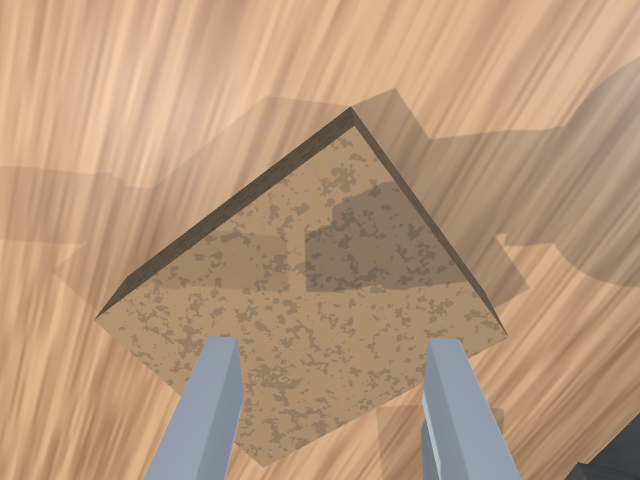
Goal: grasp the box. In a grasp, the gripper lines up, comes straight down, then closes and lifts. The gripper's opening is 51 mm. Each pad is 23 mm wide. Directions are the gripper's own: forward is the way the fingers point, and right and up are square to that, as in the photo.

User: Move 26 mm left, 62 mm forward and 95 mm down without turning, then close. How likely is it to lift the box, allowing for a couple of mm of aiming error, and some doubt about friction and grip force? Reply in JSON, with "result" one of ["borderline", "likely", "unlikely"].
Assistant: {"result": "unlikely"}
